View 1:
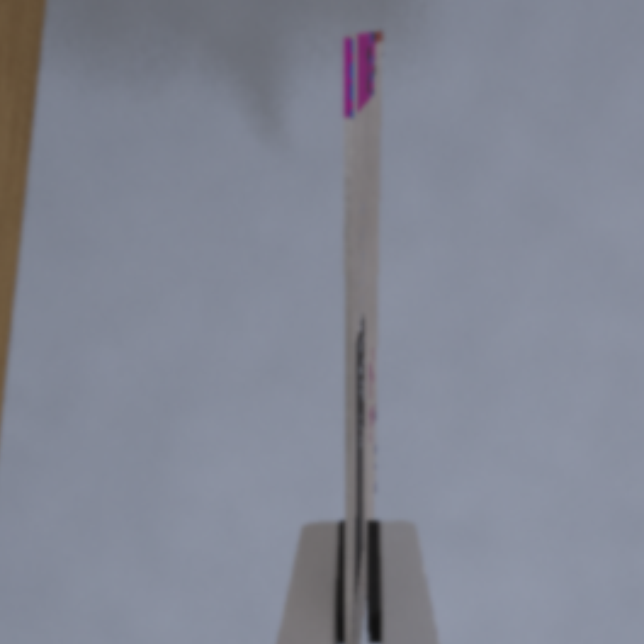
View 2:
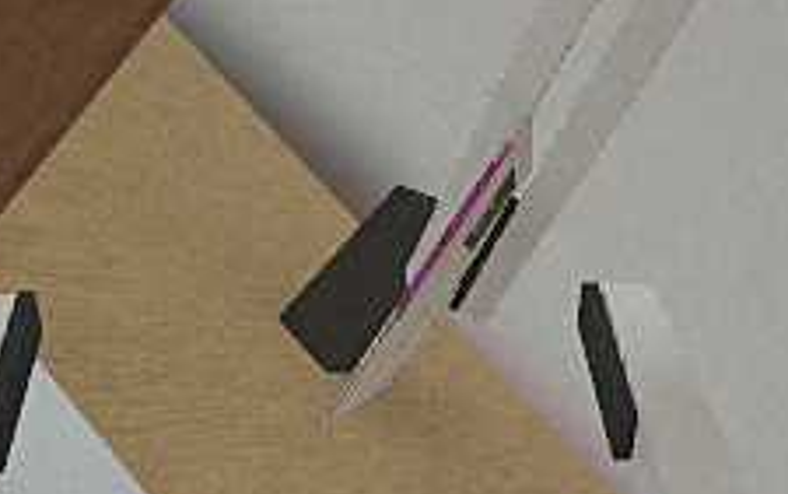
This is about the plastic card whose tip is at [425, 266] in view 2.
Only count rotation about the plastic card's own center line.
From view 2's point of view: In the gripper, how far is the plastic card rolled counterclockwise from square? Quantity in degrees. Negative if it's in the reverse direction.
-4

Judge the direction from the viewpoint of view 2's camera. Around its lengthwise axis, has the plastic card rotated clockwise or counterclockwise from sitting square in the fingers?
Clockwise

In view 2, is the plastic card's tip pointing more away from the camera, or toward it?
Toward

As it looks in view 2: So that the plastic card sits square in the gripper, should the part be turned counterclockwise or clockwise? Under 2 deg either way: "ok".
Counterclockwise
